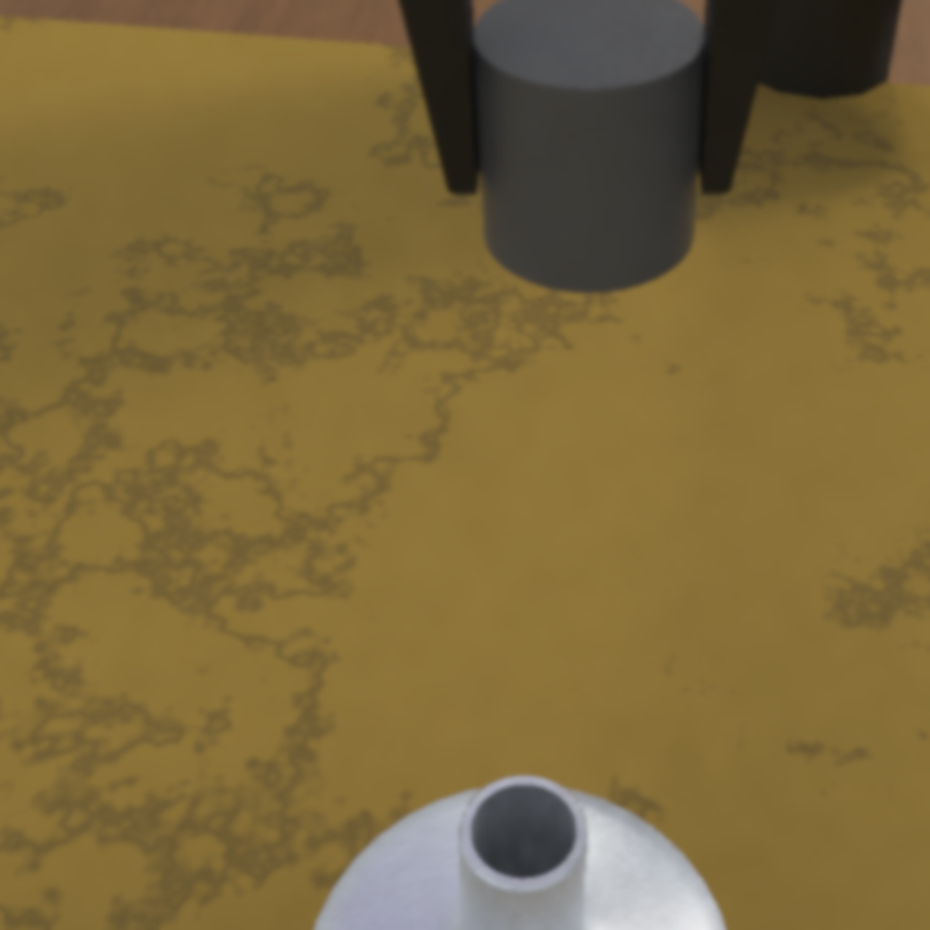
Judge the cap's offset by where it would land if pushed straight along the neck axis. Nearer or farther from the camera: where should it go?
nearer
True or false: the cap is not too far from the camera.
False
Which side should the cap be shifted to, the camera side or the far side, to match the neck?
The camera side, 12.1 mm.
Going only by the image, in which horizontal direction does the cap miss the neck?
Rightward
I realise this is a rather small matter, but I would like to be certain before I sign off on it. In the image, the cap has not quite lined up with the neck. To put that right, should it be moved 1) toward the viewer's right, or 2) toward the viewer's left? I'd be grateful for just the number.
2
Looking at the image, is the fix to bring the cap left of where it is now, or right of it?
The fix is to bring it left.
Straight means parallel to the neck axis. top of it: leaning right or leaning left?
left
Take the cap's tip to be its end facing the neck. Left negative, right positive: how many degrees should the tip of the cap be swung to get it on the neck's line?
-2°
